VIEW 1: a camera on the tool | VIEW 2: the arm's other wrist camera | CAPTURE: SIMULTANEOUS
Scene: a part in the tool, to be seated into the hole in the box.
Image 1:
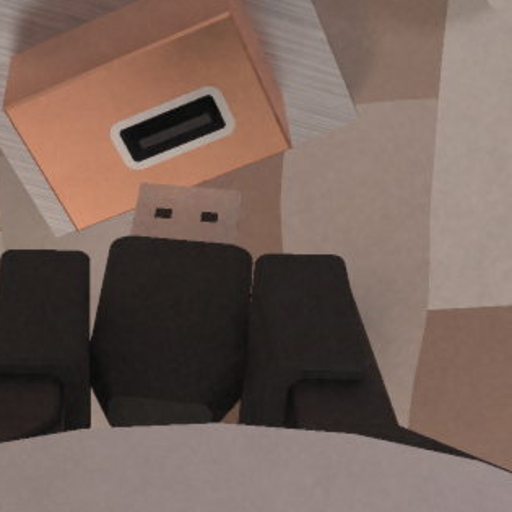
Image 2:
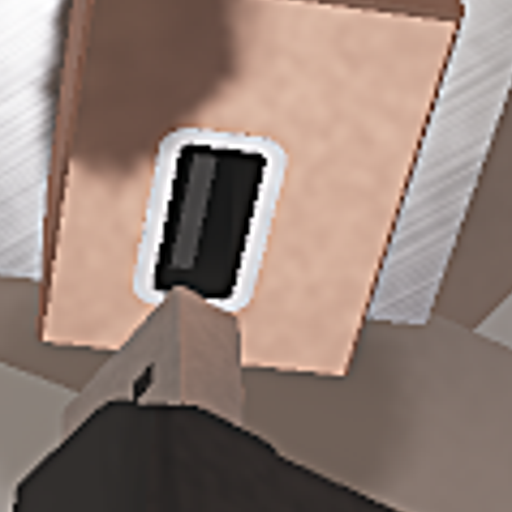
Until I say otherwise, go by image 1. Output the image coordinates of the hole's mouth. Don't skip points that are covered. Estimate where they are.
(172, 128)

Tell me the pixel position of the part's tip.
(189, 200)

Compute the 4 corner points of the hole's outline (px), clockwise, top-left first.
(117, 131), (211, 92), (227, 126), (135, 163)

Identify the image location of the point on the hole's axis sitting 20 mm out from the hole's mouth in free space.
(176, 221)

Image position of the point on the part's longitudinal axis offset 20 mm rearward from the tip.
(173, 314)

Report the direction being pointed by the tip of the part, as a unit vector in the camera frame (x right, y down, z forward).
[0.13, -0.67, 0.73]

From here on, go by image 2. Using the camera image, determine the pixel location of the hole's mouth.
(207, 224)

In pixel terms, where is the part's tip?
(149, 364)

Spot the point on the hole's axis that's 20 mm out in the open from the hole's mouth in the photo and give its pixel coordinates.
(207, 475)

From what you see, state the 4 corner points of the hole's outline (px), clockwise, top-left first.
(180, 141), (268, 153), (231, 300), (150, 290)

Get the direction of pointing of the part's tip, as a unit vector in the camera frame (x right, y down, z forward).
[-0.04, -0.72, 0.69]

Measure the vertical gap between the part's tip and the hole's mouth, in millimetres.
11.7

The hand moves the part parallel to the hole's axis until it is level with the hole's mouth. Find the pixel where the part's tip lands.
(152, 223)

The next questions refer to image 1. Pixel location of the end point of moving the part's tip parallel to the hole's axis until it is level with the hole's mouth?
(186, 148)

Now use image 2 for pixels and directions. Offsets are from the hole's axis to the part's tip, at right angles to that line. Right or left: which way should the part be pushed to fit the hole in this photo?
It should be pushed to the right.

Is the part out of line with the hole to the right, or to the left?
left

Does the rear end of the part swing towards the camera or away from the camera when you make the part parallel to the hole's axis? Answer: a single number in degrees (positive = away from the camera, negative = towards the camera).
8

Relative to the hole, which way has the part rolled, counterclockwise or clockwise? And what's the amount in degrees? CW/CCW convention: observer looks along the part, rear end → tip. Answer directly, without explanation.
26 deg clockwise

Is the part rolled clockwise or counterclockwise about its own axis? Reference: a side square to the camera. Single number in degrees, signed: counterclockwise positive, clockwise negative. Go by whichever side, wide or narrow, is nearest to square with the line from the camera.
-34
